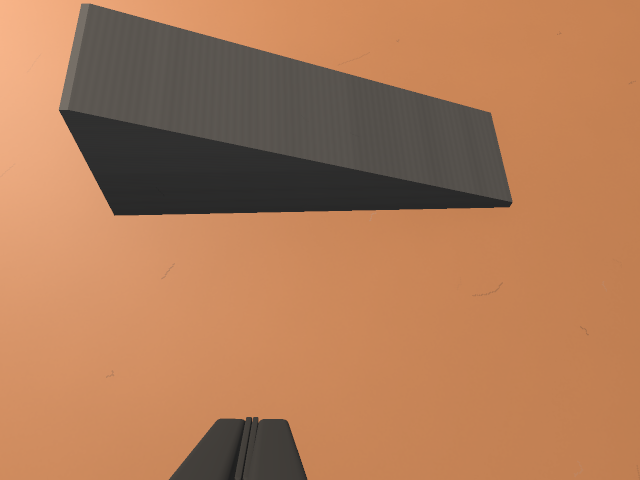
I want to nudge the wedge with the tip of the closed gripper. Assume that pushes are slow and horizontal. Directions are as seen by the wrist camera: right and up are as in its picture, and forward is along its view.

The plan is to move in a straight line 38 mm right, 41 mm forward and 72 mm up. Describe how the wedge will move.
It slides, and turns counterclockwise by about 15° (seen from above).
